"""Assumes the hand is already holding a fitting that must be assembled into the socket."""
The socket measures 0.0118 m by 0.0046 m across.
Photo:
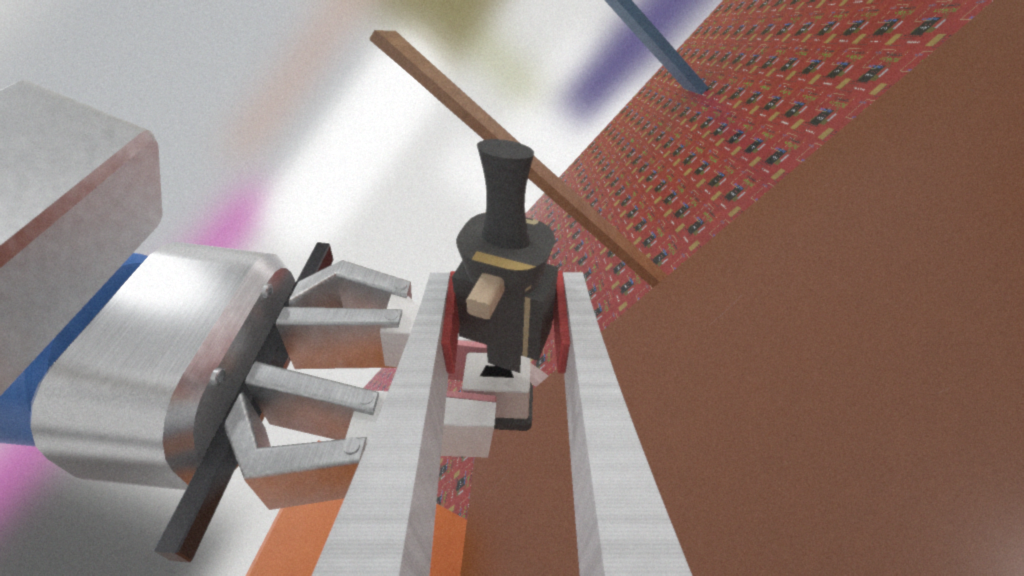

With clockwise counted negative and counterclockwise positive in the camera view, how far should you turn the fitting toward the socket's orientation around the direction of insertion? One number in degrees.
+17.3°
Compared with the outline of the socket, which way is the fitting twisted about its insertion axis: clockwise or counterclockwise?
It's twisted clockwise.
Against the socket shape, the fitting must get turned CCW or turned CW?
CCW
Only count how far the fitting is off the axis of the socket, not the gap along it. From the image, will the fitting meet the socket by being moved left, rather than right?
Yes
